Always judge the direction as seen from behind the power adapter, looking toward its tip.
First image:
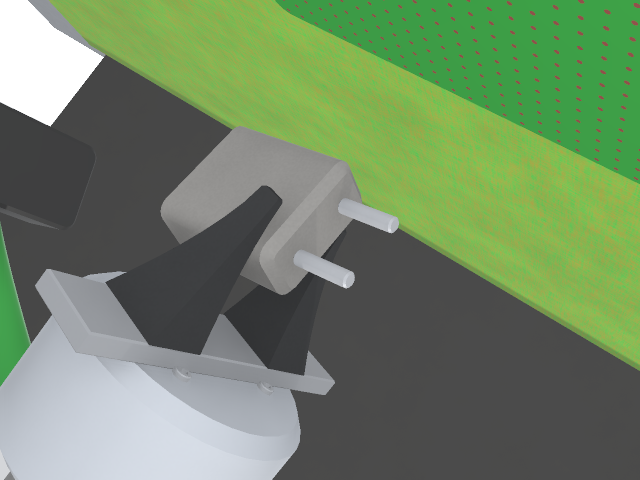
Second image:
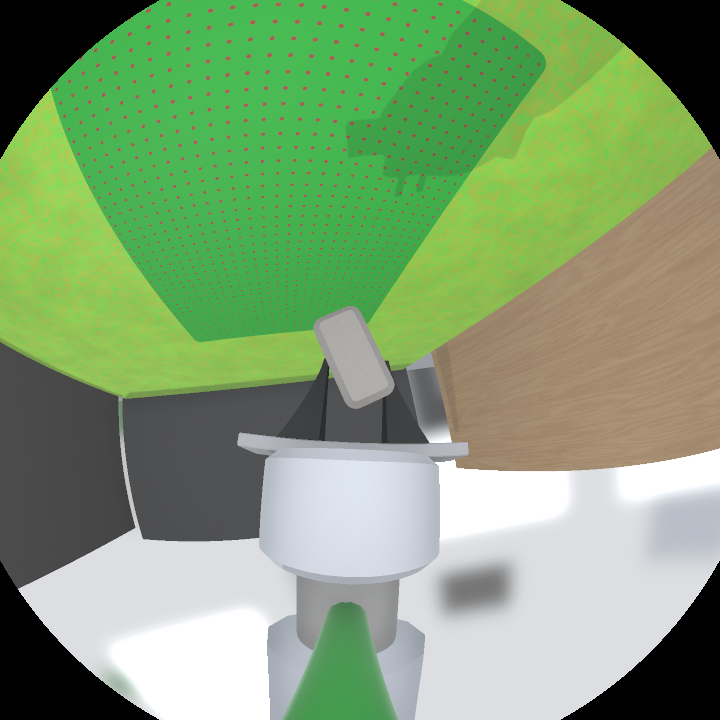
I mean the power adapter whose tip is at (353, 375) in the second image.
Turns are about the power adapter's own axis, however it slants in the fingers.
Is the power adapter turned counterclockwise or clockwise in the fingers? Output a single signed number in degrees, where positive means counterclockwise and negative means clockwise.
+27
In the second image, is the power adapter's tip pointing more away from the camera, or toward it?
away
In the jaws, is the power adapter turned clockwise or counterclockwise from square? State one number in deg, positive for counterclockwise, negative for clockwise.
+27
